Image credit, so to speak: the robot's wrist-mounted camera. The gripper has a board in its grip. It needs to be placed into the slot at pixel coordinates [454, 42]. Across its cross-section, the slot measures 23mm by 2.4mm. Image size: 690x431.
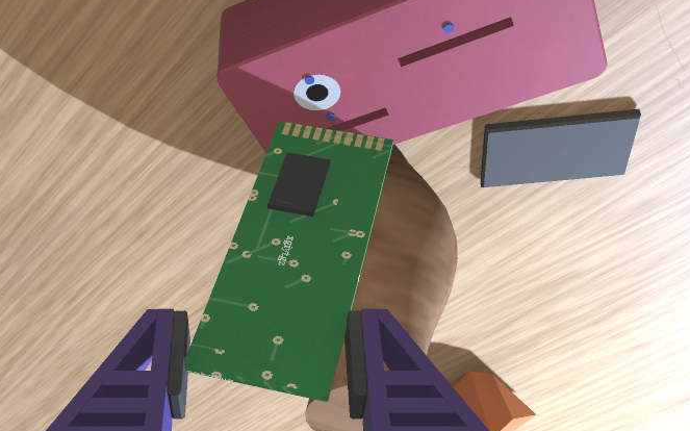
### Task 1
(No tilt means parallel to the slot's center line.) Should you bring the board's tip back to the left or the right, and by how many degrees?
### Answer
The left, 13°
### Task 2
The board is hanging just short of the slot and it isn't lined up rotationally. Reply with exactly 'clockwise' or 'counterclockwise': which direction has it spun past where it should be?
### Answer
clockwise
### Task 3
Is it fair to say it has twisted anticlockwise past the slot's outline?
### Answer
No
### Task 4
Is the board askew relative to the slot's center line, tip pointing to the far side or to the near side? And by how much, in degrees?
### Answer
8° to the far side
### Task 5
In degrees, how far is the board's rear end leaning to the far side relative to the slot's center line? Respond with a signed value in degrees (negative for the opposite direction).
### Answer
-8
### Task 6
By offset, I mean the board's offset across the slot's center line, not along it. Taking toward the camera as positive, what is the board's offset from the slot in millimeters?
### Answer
-1.2 mm
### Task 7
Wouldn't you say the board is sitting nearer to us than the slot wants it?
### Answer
No
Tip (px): [335, 132]
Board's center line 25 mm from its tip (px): [306, 221]
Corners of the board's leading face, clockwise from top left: [279, 120], [393, 138], [392, 145], [279, 126]
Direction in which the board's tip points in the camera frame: [0.25, -0.74, 0.62]
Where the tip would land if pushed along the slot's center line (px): [332, 67]
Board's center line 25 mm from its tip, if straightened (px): [341, 233]
